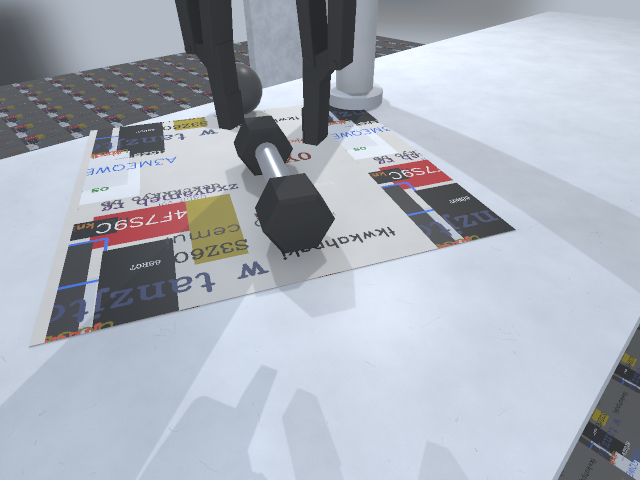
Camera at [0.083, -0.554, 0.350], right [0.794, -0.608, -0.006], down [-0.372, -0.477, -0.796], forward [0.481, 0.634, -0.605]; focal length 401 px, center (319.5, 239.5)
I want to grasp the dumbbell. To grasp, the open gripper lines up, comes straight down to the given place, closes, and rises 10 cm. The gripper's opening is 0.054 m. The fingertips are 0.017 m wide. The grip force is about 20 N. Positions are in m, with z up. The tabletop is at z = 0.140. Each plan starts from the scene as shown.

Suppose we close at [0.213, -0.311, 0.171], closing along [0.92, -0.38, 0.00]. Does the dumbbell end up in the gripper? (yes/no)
no

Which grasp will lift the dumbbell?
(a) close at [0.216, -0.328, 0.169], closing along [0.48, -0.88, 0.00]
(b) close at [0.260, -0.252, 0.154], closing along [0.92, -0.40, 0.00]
(b)
